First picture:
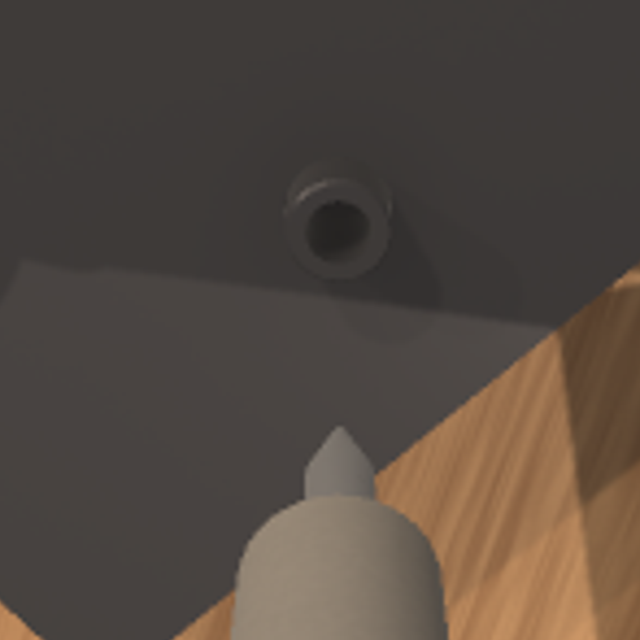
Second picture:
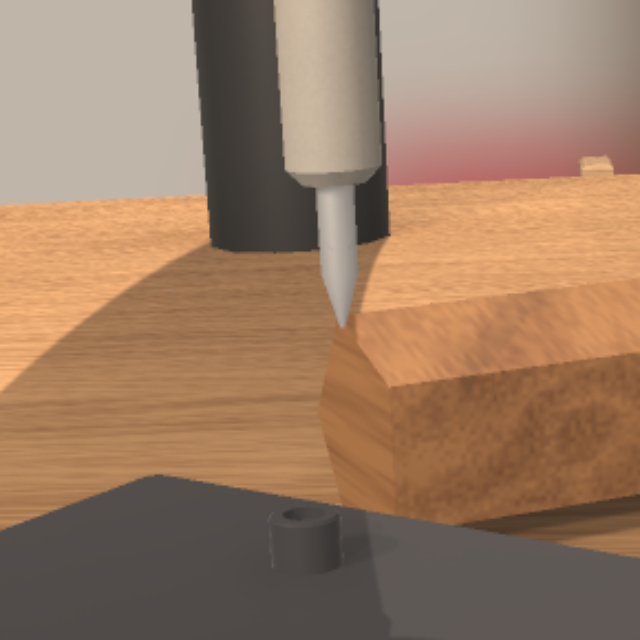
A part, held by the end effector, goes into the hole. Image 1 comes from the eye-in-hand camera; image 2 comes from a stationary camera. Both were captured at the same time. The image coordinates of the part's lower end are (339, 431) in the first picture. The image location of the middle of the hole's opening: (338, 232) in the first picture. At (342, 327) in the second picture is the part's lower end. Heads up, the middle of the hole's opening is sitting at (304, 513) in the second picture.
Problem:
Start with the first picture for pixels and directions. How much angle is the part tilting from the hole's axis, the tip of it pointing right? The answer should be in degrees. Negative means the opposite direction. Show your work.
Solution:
Tip at (339, 431)
20 mm back along its center line: (340, 581)
If it were straight, that would be at (340, 581)
The difference has a component of 0.0 px left
At about 16.63 px/mm, that's 0.0 / 16.63 = 0.0 mm
Its back end leans asin(0.0 / 20) = 0° that way
Answer: 0

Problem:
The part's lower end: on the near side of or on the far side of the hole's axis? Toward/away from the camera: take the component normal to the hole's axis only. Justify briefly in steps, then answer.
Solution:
The first picture: tip at (339, 431), hole at (338, 232)
The second picture: tip at (342, 327), hole at (304, 513)
Let g be the gap along the axis, d the offset away from the first picture's camera, and s the offset to the right in the first picture
s ≈ 0.1 mm
In the first picture it looks 14.4 mm out along the axis: 0.33 g + 0.94 d = 14.4
In the second picture it looks 23.7 mm out along the axis: 0.95 g + 0.04 d + 0.3 s = 23.7
Solving: g = 24.6 mm, d = 6.7 mm
Answer: far side

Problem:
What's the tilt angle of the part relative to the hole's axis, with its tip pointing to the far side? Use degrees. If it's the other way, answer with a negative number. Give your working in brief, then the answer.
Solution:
If it were straight, the part would be seen about 26° from end-on
It's seen about 26° from end-on
Its back end leans 26 - 26 = 0°
Answer: 0

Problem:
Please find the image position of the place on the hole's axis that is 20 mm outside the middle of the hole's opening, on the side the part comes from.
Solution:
(338, 321)

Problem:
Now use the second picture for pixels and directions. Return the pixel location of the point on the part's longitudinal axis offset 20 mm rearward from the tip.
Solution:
(333, 171)

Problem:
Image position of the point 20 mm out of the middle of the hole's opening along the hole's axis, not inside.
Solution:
(294, 366)

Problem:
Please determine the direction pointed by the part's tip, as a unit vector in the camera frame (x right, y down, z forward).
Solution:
[0.07, 0.96, 0.26]

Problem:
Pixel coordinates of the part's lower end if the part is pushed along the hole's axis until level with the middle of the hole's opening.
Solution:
(353, 507)

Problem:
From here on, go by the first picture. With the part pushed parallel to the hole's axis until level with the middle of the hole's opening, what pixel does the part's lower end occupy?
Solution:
(339, 304)

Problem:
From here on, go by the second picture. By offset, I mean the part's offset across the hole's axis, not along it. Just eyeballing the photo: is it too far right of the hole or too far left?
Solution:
It's too far right.

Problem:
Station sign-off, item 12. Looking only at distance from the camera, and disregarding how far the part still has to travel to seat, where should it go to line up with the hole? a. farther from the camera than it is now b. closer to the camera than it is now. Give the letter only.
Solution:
b

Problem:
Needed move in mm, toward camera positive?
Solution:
1.2 mm
